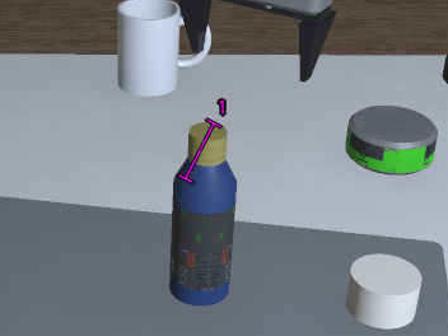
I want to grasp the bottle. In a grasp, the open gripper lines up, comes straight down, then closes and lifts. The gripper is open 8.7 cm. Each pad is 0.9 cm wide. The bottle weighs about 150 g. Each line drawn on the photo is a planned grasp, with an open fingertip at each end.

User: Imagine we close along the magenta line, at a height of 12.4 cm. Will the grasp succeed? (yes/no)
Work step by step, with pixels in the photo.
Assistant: Open fingertips: [185, 178] and [213, 123]
Way in: clear.
The fingers overlap it by 1.7 cm from their tips.
Width at the pads: 2.7 cm
Once gripped, the pads press on it about 5° from head-on.
Weight: about 150 g
Center of mass: [202, 223], 0.5 cm horizontally from the middle of where it's gripped
The pads can hold that.
Answer: yes
